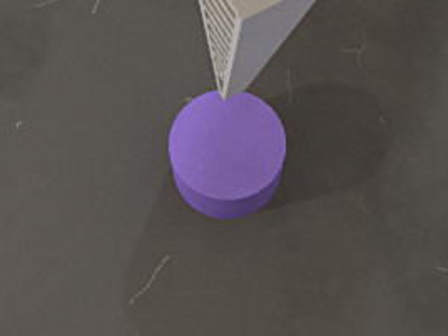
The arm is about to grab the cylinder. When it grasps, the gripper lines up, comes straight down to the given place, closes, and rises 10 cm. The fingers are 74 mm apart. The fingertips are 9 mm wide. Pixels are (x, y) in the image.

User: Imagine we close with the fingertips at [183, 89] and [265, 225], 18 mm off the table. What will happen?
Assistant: It's held firmly, and lifts cleanly.
